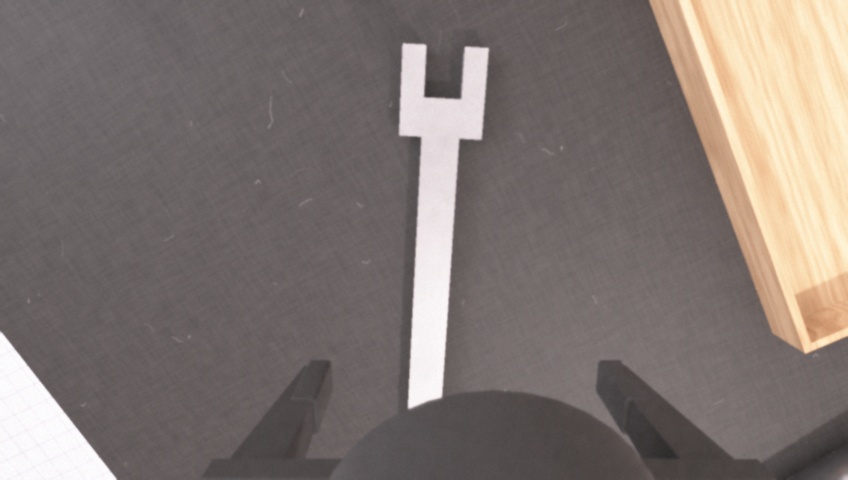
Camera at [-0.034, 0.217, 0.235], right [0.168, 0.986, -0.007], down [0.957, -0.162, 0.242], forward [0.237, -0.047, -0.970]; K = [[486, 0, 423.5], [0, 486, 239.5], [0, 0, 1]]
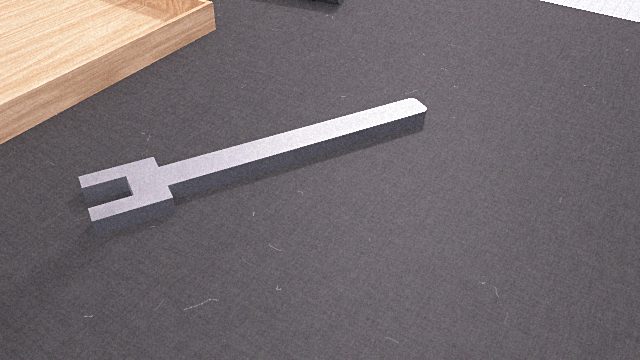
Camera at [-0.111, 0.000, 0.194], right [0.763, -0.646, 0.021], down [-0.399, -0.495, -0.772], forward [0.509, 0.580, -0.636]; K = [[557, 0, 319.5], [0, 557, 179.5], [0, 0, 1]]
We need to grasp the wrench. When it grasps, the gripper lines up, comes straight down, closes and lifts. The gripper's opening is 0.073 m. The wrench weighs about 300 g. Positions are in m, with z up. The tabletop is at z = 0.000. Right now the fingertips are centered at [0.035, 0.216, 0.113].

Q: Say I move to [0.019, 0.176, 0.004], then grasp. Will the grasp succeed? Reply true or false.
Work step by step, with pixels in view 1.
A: Open fingertips: [288, 244] and [436, 244]
Their height above the table: 0.004 m
Way in: a finger hits the wrench at [438, 255].
Answer: false

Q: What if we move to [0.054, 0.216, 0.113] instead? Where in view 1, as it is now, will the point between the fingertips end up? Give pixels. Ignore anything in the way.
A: [473, 432]

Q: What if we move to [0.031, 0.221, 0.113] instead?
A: [479, 358]
